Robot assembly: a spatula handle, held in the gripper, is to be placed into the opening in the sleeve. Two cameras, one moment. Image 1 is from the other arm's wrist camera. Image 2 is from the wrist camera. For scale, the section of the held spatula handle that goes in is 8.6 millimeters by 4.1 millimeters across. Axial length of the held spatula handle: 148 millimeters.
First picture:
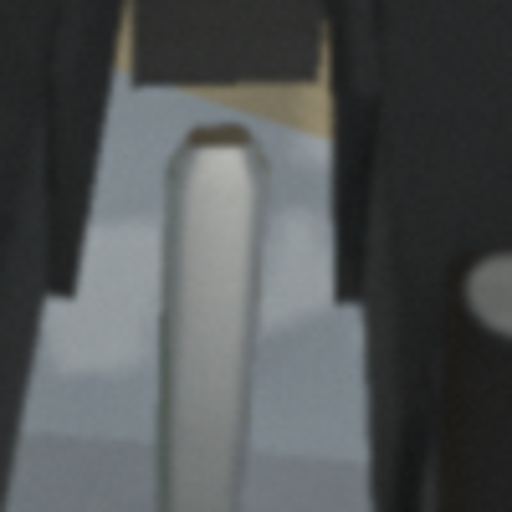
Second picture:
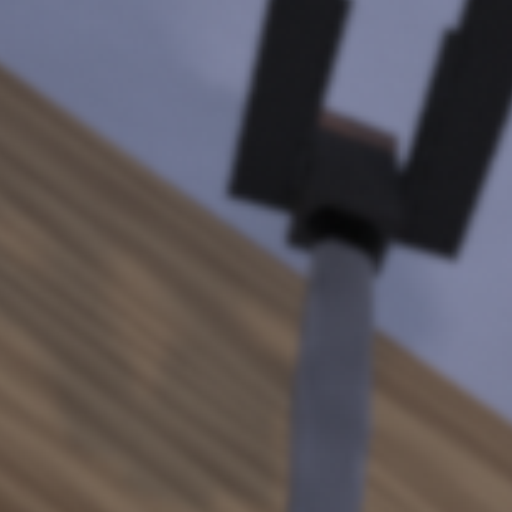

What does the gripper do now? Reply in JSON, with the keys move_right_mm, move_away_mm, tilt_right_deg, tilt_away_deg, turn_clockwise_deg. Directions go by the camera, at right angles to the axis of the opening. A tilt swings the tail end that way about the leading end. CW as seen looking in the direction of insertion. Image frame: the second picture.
{"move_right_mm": -0.2, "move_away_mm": 0.3, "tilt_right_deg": 0, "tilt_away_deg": 0, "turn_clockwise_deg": 0}
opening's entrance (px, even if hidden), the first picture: [223, 38]
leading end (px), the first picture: [219, 136]
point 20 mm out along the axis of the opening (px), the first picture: [213, 208]
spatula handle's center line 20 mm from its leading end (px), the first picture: [210, 292]
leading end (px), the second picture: [342, 254]
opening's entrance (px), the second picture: [342, 232]
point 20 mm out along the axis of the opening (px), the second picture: [338, 278]
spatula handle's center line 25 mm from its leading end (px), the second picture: [337, 319]
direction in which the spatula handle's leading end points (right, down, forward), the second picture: [-0.06, -0.39, 0.92]
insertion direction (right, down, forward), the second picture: [-0.05, -0.39, 0.92]
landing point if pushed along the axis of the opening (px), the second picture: [344, 230]
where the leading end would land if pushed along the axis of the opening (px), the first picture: [225, 41]
